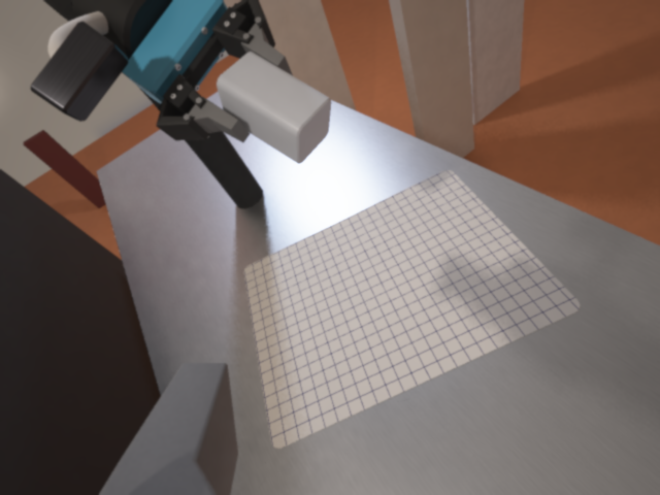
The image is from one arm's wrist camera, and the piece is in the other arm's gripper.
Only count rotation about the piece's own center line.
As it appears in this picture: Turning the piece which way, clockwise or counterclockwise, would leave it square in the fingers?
counterclockwise
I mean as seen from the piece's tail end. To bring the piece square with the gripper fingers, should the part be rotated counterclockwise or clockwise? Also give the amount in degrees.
clockwise, 19°
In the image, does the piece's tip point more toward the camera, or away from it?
toward
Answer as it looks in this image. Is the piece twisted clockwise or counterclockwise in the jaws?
clockwise
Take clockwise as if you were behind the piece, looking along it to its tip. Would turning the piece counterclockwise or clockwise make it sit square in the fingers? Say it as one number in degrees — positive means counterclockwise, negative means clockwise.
-19
